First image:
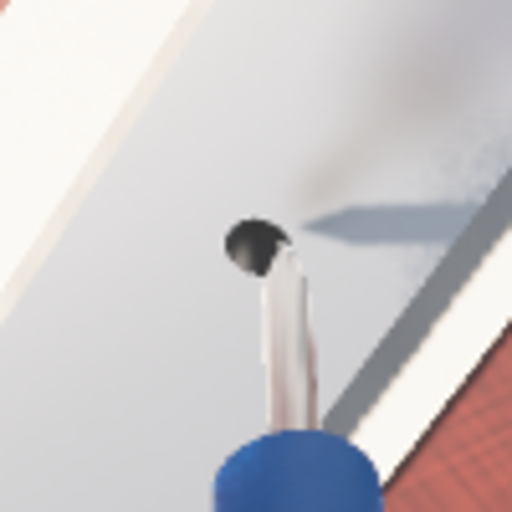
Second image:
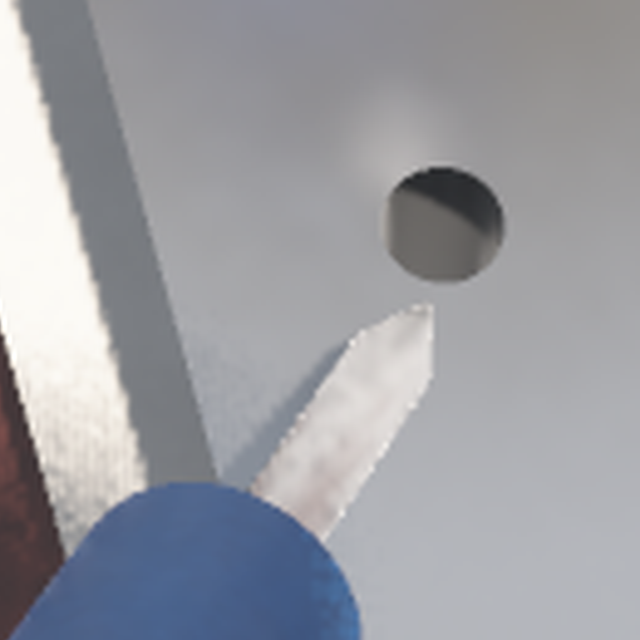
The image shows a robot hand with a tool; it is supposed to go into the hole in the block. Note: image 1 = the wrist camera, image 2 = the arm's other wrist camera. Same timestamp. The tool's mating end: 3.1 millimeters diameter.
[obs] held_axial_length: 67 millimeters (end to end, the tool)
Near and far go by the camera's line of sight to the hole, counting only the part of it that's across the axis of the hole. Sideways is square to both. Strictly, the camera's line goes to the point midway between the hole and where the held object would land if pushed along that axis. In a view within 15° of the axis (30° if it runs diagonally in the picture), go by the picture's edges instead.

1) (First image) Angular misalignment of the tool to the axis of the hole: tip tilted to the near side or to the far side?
near side
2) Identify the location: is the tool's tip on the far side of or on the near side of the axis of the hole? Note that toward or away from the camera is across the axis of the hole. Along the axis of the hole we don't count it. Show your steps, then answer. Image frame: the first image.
The first image: tip at (283, 244), hole at (258, 247)
The second image: tip at (427, 307), hole at (442, 225)
Let g be the gap along the axis, d the offset away from the first image's camera, and s the offset to the right in the first image
s ≈ 1.5 mm
In the first image it looks -0.7 mm out along the axis: 0.58 g + 0.82 d - 0.01 s = -0.7
In the second image it looks 3.0 mm out along the axis: 0.38 g - 0.74 d + 0.55 s = 3.0
Solving: g = 1.7 mm, d = -2.1 mm
Final answer: near side
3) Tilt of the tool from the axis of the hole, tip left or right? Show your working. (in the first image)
Tip at (283, 244)
20 mm back along its center line: (295, 454)
If it were straight, that would be at (221, 425)
The difference has a component of 79.2 px right
At about 16.61 px/mm, that's 79.2 / 16.61 = 4.8 mm
Its rear end leans asin(4.8 / 20) = 14° that way, so its tip points left
Final answer: left
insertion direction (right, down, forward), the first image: [0.06, -0.51, 0.86]
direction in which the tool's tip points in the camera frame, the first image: [-0.15, -0.60, 0.79]
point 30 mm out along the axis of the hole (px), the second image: (377, 582)
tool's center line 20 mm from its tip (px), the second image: (247, 572)
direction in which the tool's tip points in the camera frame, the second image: [0.28, -0.33, 0.90]
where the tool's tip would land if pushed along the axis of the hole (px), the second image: (430, 289)
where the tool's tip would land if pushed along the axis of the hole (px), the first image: (288, 230)
